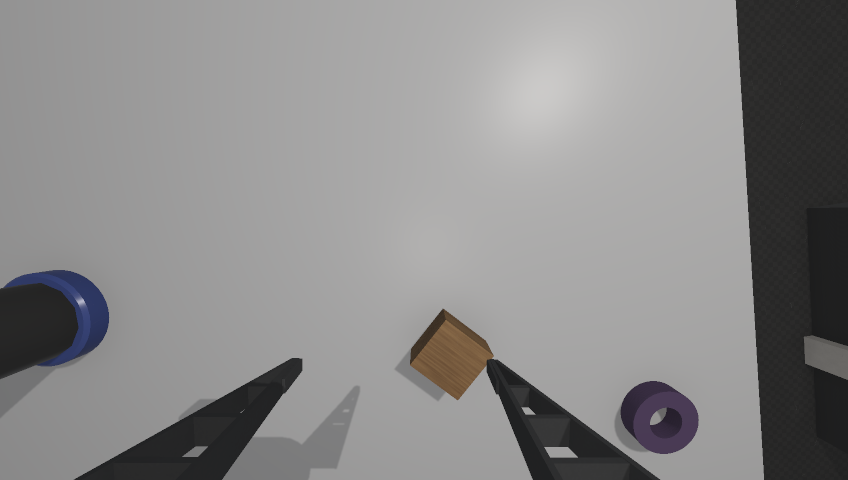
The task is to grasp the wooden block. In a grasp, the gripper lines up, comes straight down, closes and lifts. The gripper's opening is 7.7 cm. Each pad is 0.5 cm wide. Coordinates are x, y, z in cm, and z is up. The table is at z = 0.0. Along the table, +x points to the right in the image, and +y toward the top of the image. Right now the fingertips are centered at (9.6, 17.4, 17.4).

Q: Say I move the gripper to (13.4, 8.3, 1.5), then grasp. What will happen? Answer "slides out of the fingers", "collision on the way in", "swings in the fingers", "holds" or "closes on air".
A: slides out of the fingers

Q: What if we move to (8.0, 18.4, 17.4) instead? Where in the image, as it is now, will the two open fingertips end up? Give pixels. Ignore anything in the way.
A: (263, 342) and (449, 343)

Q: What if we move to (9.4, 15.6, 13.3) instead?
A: (329, 359) and (467, 360)

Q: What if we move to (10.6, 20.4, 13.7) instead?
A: (346, 276) and (490, 278)

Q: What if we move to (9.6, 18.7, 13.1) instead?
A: (332, 304) and (469, 305)

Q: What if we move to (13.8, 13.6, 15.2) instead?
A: (406, 416) and (558, 416)

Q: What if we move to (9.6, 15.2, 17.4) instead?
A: (304, 415) and (485, 416)

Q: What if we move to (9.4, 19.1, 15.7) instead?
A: (311, 311) and (474, 313)

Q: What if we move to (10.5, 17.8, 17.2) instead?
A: (327, 353) and (507, 354)
